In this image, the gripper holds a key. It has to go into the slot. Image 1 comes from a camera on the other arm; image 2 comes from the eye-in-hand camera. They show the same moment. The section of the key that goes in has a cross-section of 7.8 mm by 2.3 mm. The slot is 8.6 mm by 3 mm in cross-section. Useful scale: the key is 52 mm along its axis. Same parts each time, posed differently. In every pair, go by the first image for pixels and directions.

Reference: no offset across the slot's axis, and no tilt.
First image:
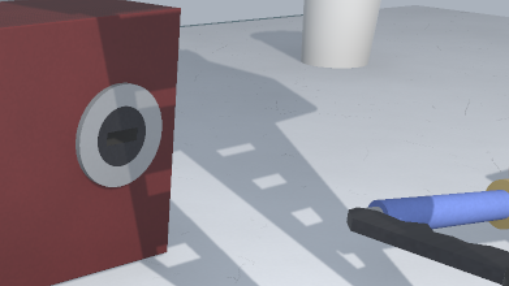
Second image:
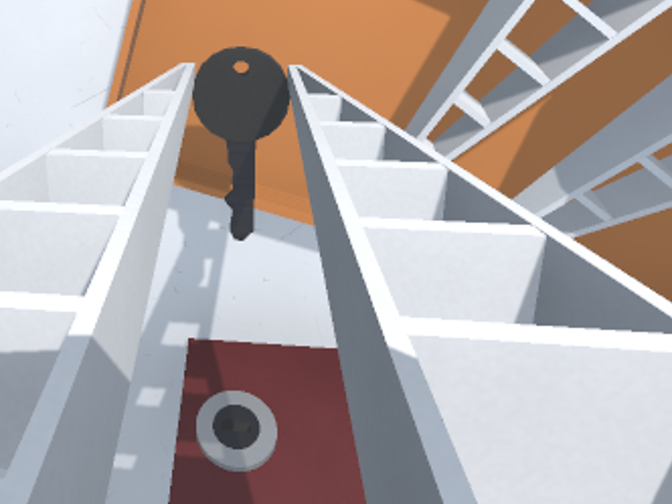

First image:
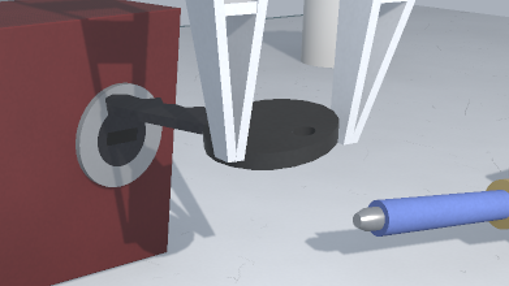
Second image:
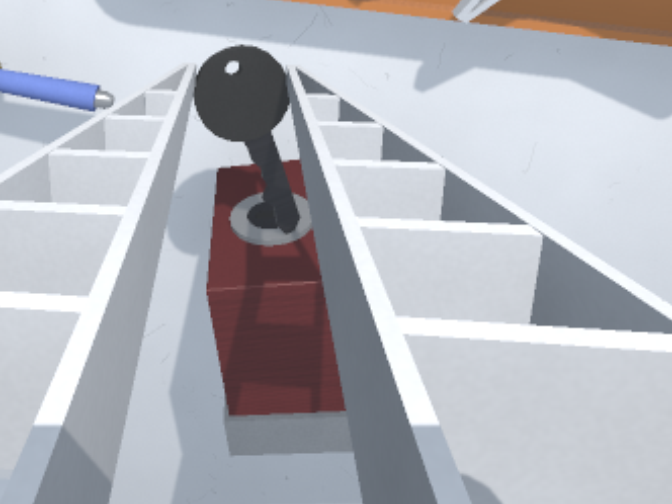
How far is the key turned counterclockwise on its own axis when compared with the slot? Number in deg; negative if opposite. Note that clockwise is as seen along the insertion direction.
+12.5
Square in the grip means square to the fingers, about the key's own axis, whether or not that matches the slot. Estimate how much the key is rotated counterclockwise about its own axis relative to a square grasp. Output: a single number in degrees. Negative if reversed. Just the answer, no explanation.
+12.7
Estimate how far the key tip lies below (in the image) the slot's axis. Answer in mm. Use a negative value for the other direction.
-6.6
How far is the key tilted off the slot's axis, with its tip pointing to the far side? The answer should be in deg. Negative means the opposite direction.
-8.8
